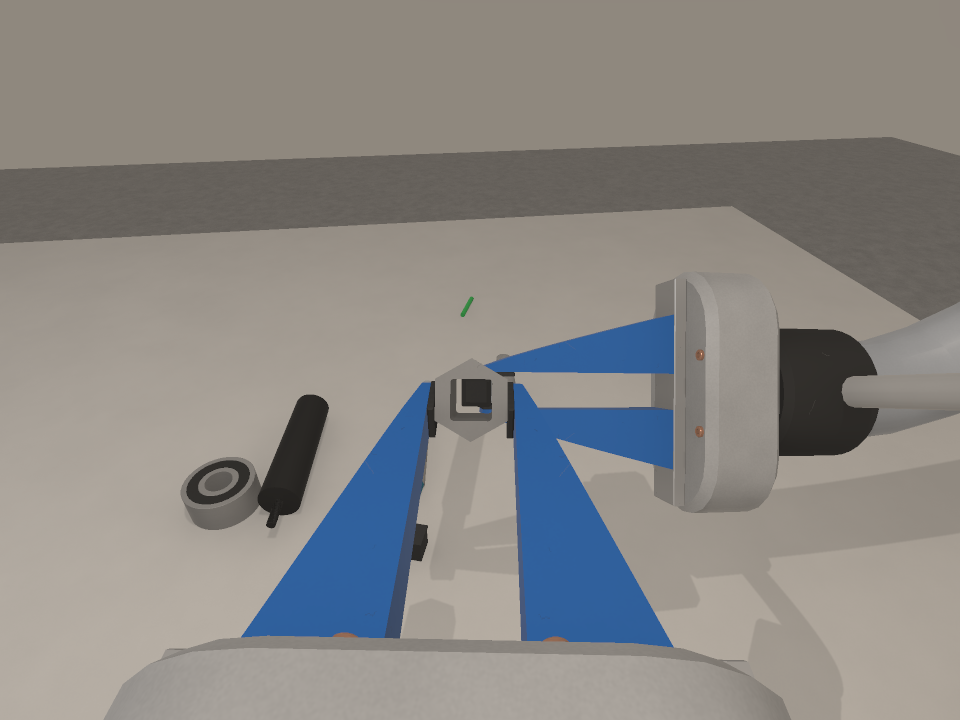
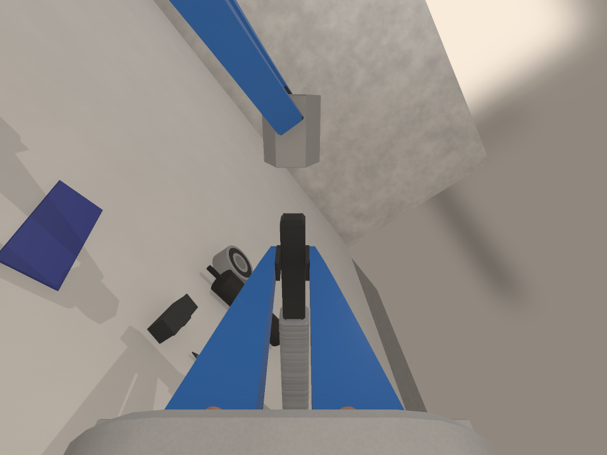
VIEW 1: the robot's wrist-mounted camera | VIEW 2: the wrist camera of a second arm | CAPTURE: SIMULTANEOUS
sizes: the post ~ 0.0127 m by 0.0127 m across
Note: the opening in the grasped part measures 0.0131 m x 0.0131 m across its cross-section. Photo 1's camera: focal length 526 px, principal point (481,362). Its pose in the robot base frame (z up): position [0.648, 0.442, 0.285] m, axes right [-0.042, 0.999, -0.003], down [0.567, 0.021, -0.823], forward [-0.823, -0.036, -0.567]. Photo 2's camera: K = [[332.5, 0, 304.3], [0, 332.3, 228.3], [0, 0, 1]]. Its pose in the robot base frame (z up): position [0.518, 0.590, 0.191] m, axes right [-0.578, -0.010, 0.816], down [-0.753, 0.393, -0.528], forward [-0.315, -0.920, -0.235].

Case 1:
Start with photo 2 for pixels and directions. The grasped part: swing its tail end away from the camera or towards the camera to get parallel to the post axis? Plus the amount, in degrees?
0°
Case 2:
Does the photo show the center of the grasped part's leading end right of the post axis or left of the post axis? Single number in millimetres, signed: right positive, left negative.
0.0
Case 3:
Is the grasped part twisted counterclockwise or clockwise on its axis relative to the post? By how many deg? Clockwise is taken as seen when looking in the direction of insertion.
0°
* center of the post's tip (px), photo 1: (476,391)
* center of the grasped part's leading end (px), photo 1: (474,395)
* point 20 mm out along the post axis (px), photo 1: (474,394)
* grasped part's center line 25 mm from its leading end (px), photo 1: (471,399)
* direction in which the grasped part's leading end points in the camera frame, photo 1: [0.02, 0.01, 1.00]
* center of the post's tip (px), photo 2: (292,216)
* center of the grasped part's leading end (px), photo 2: (291,162)
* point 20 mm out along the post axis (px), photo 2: (292,178)
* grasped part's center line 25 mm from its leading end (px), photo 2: (291,105)
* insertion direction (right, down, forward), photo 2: [0.00, 0.91, 0.41]
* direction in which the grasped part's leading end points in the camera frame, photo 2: [0.00, 0.91, 0.41]
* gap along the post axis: 27.8 mm
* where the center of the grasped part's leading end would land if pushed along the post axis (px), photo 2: (292,216)
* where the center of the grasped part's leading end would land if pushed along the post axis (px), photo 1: (476,391)
